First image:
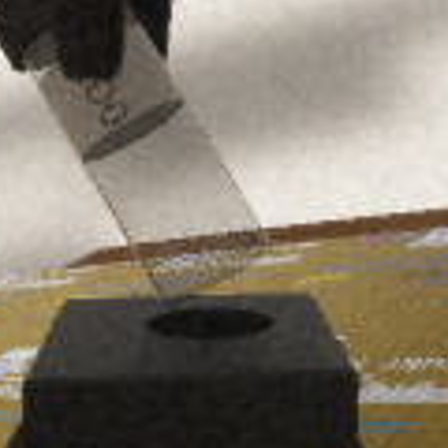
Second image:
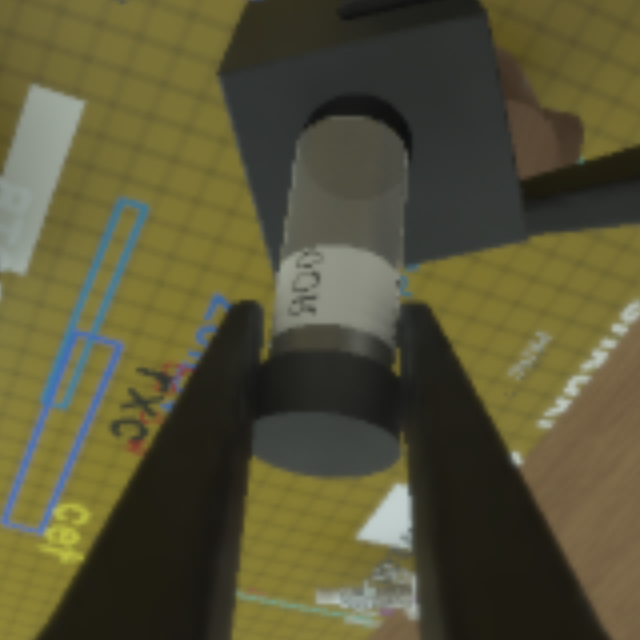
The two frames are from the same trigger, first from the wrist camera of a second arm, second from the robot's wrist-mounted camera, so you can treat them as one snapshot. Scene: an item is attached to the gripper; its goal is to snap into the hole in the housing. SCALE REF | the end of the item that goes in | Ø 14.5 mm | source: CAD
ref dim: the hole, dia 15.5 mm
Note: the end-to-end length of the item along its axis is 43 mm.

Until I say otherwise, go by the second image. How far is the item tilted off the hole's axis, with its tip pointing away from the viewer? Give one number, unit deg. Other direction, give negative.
-31

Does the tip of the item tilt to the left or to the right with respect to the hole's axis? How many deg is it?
7 degrees right

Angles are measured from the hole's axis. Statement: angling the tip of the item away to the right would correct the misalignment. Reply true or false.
false

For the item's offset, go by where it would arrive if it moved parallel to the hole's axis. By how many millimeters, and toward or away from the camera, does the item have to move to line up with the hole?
1.6 mm away from the camera.

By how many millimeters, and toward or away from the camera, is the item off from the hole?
1.6 mm toward the camera.

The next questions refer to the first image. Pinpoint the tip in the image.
[222, 280]

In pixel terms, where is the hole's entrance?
[209, 322]

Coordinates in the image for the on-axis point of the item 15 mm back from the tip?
[158, 172]

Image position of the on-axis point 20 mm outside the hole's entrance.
[204, 154]

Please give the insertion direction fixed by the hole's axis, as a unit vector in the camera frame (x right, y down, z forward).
[0.03, 0.96, 0.29]

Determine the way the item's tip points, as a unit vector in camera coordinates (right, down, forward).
[0.50, 0.86, 0.06]

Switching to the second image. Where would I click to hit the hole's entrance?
[356, 147]

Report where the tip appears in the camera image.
[352, 148]

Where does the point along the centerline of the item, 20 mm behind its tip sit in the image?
[339, 275]

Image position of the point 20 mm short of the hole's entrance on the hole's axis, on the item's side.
[359, 201]

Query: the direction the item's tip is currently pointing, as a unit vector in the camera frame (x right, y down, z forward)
[0.12, -0.81, 0.57]

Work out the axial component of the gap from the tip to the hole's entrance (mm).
5.0

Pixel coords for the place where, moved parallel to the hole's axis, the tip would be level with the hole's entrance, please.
[351, 136]

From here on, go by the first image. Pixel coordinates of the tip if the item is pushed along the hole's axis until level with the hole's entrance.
[222, 321]
